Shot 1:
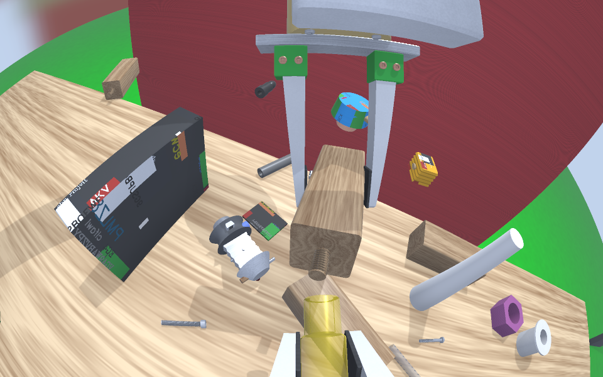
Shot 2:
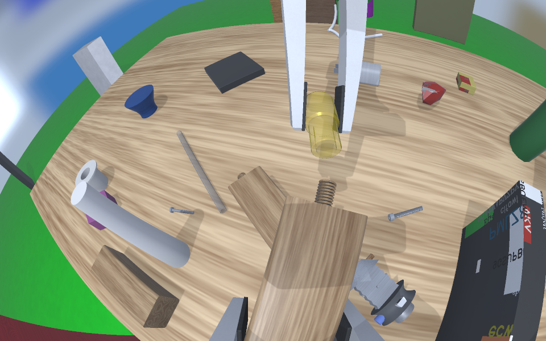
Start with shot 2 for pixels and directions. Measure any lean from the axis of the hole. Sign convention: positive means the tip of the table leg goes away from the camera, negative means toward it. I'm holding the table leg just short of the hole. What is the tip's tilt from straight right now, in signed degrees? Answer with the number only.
-11.2
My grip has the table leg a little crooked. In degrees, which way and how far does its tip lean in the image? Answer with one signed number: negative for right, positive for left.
-18.5°
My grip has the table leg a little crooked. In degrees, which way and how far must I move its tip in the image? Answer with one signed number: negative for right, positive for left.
18.5°
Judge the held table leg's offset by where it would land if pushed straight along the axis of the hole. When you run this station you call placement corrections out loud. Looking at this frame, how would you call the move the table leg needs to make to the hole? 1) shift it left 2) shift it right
2
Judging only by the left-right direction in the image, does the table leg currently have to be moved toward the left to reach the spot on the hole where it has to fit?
No
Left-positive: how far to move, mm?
-1.5 mm
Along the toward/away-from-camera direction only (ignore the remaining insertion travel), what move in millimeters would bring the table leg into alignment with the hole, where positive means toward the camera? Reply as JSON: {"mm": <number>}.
{"mm": 7.2}
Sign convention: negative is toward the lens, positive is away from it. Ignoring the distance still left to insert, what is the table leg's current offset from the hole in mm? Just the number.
7.2
